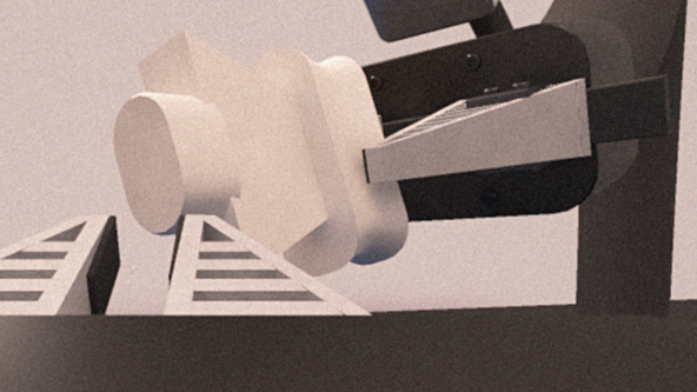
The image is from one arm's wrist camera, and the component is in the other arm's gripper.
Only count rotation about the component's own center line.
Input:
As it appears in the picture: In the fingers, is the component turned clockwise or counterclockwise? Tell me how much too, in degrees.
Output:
14° counterclockwise
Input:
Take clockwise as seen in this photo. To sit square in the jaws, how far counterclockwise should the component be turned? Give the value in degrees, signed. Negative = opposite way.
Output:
-14
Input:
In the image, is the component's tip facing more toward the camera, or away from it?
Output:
toward
